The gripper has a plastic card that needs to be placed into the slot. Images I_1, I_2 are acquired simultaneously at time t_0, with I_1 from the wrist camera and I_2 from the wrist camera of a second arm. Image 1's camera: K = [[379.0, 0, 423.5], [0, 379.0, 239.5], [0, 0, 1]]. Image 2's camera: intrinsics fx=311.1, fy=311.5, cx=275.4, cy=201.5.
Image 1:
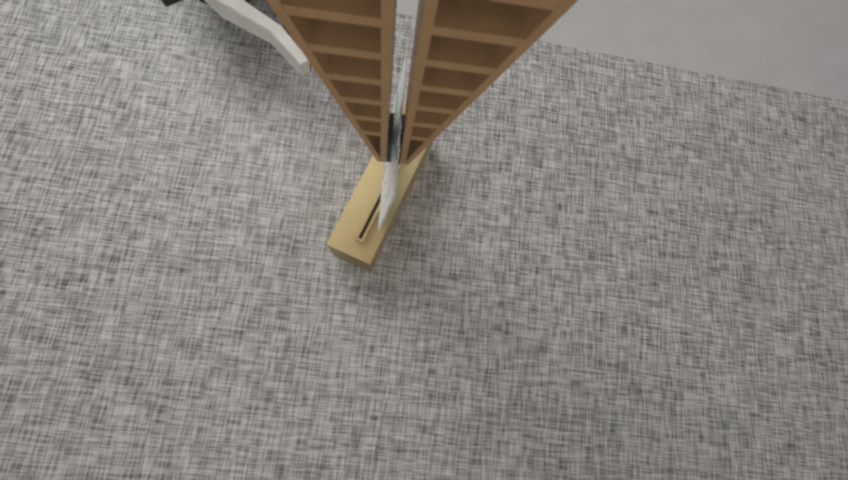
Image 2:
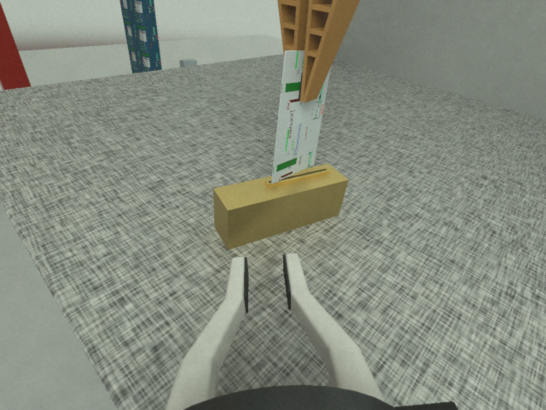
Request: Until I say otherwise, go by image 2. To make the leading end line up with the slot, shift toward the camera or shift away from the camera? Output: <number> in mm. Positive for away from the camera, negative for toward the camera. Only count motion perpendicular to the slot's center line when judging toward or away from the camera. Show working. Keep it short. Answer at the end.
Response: Image 2: leading end at (294, 173), slot at (299, 175)
Image 1: leading end at (382, 185), slot at (380, 197)
Let g be the gap along the axis, d the offset away from image 2's camera, and s the offset to the right in image 2
s ≈ -4.1 mm
In image 2 it looks 0.8 mm out along the axis: 0.86 g + 0.52 d + 0.01 s = 0.8
In image 1 it looks 7.4 mm out along the axis: 0.32 g - 0.83 d - 0.46 s = 7.4
Solving: g = 4.1 mm, d = -5.1 mm
So: 5.1

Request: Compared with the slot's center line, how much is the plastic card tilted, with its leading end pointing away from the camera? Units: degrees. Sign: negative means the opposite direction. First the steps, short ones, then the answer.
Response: Leading end at (294, 173)
50 mm back along its center line: (303, 108)
If it were straight, that would be at (303, 110)
The difference has a component of 2.9 px away from the camera
At about 0.51 px/mm, that's 2.9 / 0.51 = 5.7 mm
Its back end leans asin(5.7 / 50) = 7° that way, so its leading end points toward the camera
So: -7

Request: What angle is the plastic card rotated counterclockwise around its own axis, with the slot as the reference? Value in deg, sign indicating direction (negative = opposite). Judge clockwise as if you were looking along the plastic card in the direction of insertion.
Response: 21
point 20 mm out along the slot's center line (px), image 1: (380, 185)
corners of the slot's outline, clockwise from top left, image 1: (397, 158), (401, 160), (361, 239), (358, 237)
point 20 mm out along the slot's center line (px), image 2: (303, 152)
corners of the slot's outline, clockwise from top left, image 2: (268, 181), (326, 168), (327, 169), (269, 183)
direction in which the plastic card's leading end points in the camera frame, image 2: [-0.10, 0.86, 0.50]
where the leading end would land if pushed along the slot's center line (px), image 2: (293, 177)
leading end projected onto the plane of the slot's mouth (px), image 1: (382, 187)
